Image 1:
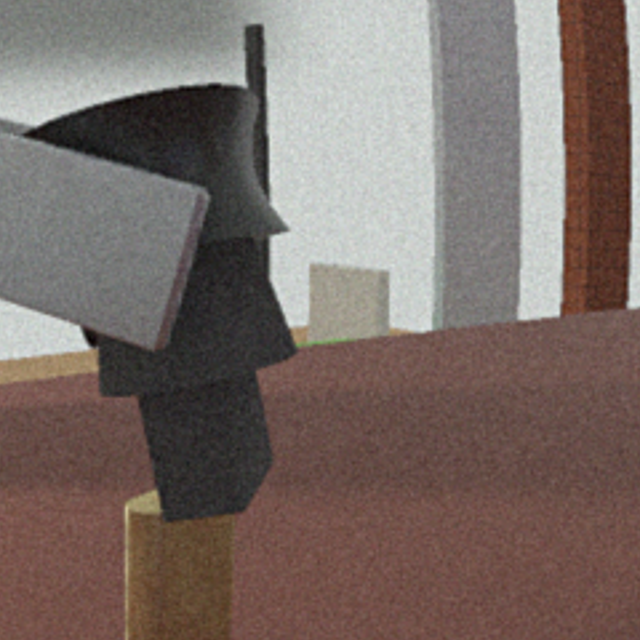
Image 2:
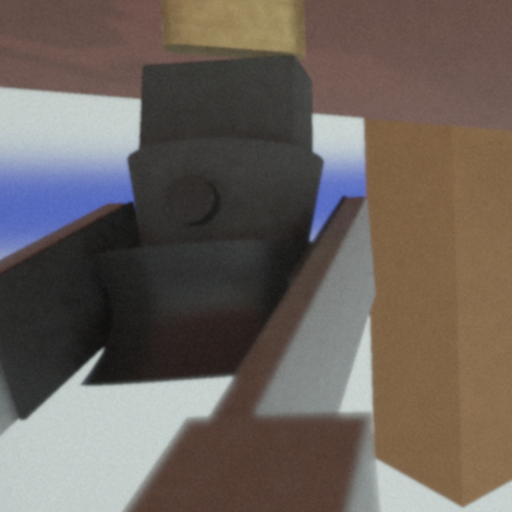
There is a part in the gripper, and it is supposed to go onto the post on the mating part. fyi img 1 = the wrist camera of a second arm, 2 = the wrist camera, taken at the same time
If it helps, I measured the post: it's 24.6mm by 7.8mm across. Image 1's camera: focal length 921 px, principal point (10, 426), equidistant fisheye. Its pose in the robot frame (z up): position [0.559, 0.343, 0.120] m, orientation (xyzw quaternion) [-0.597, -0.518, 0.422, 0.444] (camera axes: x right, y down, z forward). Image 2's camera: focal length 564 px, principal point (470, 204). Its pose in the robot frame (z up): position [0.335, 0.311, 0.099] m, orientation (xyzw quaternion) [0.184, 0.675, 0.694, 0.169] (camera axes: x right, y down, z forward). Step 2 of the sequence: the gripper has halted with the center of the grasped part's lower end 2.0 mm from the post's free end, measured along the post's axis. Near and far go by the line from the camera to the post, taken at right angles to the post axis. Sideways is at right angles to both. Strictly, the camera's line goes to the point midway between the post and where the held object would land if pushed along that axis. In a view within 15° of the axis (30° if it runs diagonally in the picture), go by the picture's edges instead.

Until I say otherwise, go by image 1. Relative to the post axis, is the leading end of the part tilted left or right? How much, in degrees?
Right, 12°
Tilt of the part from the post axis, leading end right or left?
Right
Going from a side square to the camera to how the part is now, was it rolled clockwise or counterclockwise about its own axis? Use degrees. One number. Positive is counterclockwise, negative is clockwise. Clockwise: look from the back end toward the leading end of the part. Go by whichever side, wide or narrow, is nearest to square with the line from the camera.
-14
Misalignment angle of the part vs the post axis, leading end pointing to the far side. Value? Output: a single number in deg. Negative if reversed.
-5
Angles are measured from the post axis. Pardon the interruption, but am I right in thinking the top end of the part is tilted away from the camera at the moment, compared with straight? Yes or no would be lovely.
Yes
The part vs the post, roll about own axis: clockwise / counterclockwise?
Counterclockwise
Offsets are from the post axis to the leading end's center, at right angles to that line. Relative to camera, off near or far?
Near
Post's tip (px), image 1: (183, 490)
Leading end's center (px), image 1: (223, 490)
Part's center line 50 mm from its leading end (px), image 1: (153, 169)
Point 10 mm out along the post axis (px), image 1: (184, 430)
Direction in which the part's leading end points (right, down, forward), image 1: [0.23, 0.97, 0.12]
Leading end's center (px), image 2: (231, 73)
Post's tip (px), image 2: (237, 53)
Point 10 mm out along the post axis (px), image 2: (239, 107)
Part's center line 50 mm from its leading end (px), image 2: (228, 328)
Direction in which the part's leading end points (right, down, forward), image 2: [-0.07, -0.98, 0.20]
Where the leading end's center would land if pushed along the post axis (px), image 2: (231, 62)
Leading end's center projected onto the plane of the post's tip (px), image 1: (223, 503)
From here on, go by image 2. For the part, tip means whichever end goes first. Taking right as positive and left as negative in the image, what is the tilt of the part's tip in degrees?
2°
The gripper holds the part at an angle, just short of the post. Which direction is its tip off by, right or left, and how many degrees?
Right, 2 degrees
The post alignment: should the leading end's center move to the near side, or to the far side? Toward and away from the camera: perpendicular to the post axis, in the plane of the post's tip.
Near side
